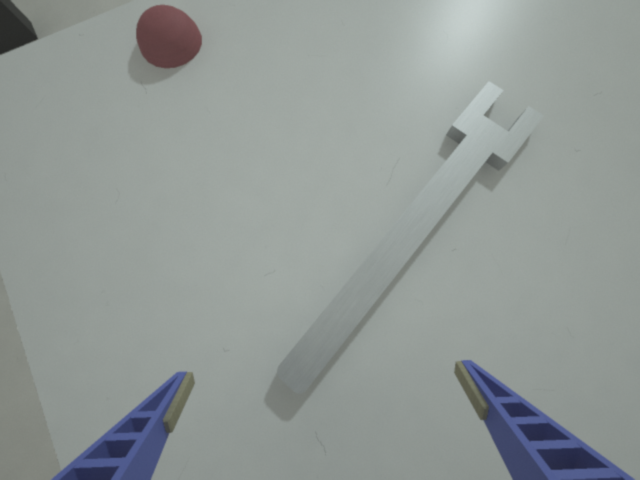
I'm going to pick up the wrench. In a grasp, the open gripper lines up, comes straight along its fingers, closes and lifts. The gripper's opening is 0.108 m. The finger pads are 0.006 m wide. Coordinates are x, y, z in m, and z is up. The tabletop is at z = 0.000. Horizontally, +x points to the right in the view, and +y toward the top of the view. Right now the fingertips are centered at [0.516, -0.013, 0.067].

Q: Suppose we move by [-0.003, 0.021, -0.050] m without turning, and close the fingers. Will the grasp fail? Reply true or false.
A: true

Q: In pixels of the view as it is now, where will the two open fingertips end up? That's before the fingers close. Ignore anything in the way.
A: [225, 324] and [410, 317]

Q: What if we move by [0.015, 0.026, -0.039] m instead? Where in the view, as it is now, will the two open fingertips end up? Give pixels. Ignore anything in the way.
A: [253, 314] and [448, 307]

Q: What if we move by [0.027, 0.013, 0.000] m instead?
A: [259, 343] and [513, 333]

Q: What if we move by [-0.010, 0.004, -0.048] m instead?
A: [211, 355] and [402, 347]

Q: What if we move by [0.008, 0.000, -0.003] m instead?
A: [216, 375] and [470, 365]

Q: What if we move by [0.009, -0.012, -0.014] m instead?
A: [224, 401] and [466, 391]

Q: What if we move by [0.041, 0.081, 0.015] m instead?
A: [293, 182] and [543, 172]

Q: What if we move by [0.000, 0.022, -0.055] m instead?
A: [233, 323] and [414, 316]
